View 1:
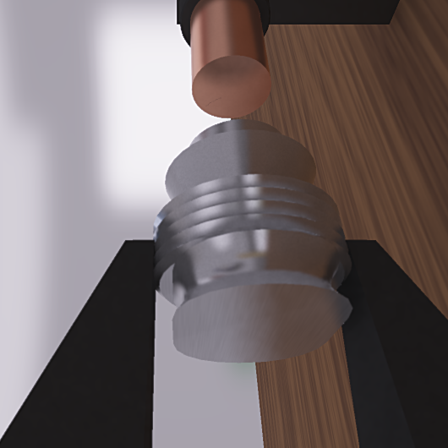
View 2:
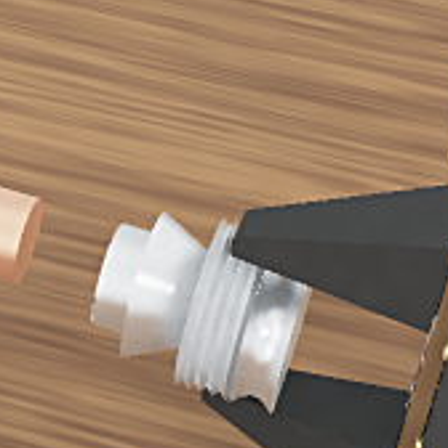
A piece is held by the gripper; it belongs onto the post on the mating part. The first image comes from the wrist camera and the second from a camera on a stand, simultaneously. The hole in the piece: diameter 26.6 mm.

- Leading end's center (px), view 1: [236, 154]
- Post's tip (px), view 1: [231, 89]
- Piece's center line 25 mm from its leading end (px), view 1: [244, 228]
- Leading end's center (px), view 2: [107, 273]
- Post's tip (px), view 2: [28, 241]
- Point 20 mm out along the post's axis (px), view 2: [97, 260]
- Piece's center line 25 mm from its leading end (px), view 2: [196, 300]
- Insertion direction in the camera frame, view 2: [-0.93, -0.26, 0.27]
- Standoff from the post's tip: 24.0 mm
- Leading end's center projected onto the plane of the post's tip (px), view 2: [24, 249]
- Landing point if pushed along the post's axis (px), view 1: [231, 98]
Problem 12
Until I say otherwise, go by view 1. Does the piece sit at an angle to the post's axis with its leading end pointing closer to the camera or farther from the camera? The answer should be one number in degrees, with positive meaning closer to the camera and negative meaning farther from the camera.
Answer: 0
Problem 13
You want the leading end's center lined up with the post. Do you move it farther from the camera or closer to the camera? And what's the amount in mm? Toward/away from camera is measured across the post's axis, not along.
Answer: 3.6 mm closer
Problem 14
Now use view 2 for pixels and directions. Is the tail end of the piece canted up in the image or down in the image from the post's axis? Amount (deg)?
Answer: 0°
